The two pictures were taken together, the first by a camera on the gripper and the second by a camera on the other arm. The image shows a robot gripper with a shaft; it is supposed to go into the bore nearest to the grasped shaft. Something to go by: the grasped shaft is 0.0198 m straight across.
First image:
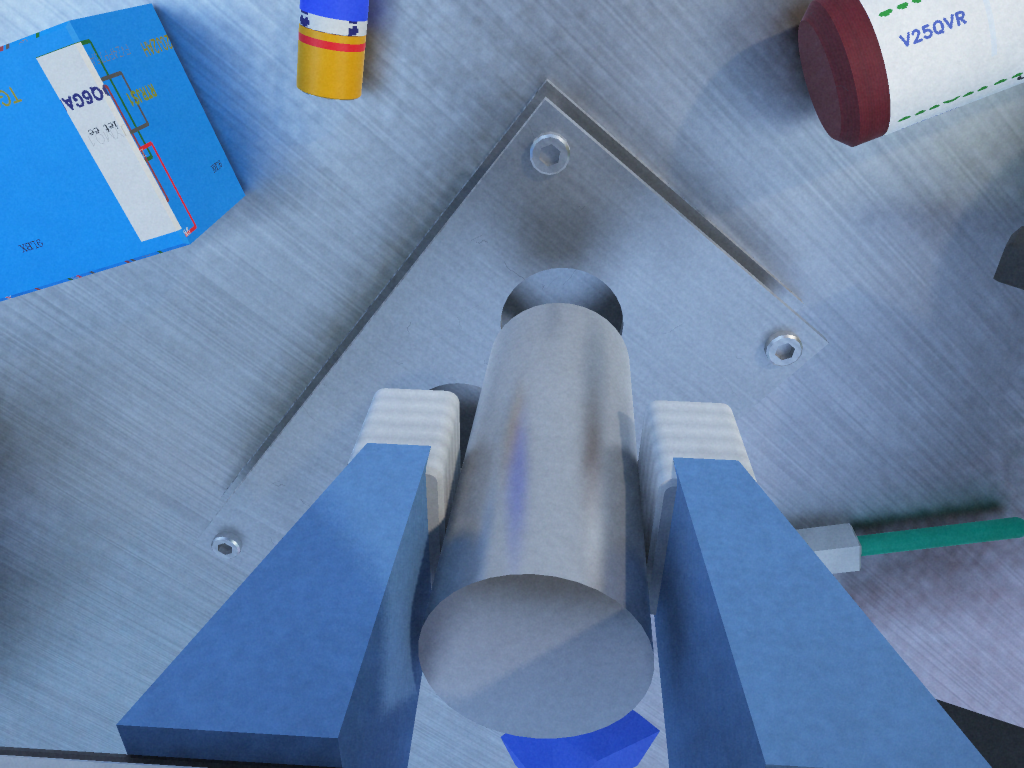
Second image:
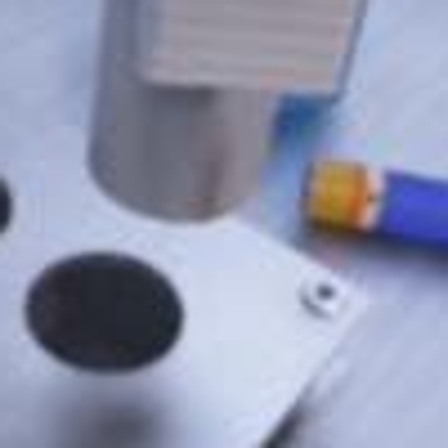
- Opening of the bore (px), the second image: x=104, y=309
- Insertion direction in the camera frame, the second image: [-0.05, 0.65, 0.76]
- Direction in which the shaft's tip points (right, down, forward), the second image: [-0.07, 0.68, 0.73]
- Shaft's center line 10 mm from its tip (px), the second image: x=185, y=94
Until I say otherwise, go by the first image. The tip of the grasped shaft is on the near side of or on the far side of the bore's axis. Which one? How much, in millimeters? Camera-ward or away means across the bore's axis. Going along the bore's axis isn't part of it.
Near side, 5.9 mm
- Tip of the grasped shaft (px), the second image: x=172, y=165
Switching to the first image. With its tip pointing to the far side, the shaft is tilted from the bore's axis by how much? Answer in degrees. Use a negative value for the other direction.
1
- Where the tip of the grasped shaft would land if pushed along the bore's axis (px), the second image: x=149, y=307
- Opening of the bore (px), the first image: x=561, y=325
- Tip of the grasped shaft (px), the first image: x=559, y=367
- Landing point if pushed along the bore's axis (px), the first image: x=559, y=293
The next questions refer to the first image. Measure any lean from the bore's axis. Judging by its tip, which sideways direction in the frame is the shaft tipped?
Right
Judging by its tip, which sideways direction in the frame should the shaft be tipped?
Left
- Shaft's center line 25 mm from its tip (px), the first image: x=550, y=471
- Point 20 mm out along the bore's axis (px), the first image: x=561, y=384
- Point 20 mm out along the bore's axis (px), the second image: x=117, y=198
